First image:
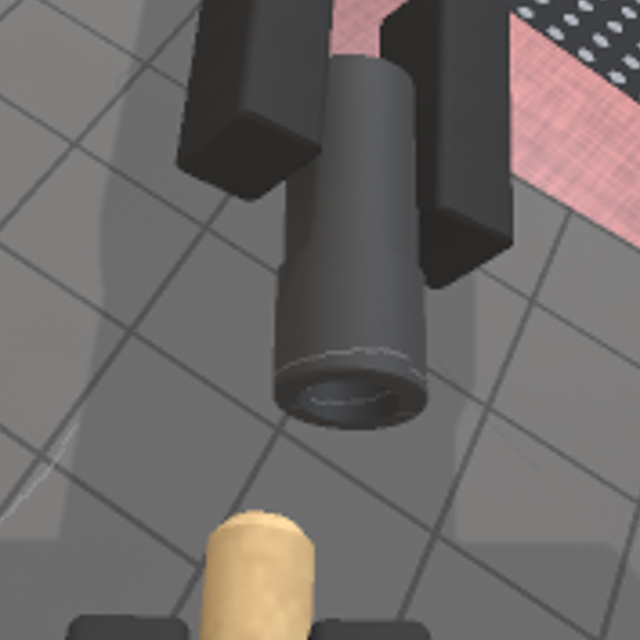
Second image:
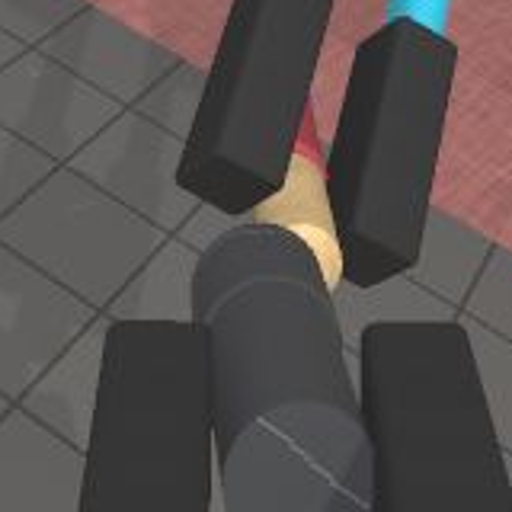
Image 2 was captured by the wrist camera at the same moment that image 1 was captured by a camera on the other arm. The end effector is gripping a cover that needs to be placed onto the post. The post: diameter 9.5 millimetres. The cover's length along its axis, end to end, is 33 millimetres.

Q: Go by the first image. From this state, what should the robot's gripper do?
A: Swing the cover's tail end 3 deg further from the camera, pivoting on its leading end. Shift the cover 7.3 mm to the left. Then slide it straight on.
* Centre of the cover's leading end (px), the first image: (349,401)
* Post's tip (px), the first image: (262,526)
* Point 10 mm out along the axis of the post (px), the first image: (270,413)
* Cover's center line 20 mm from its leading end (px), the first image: (350,202)
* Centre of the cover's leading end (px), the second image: (256,289)
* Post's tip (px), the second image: (303,271)
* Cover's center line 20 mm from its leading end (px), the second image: (280,392)
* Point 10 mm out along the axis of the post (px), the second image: (311,317)
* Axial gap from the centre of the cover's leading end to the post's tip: 11.7 mm
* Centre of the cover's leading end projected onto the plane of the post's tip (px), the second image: (251,237)
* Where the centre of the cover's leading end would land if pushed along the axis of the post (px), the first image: (345,533)
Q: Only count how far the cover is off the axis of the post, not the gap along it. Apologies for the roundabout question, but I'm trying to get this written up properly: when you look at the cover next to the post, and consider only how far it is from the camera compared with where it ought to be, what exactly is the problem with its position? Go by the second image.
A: It's too close to the camera
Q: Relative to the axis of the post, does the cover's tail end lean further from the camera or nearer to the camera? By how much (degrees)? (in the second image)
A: 1 deg nearer
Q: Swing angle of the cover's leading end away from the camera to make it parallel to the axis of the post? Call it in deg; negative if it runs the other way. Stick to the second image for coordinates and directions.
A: -1
